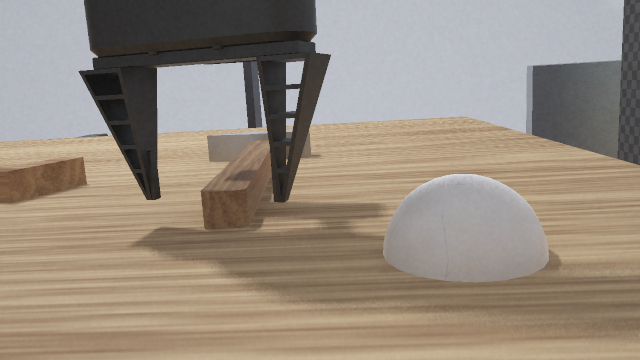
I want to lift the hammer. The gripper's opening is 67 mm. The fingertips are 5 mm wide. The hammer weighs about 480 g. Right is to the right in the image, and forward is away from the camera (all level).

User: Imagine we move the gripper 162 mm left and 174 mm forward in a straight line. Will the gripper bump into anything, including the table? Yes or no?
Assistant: Yes
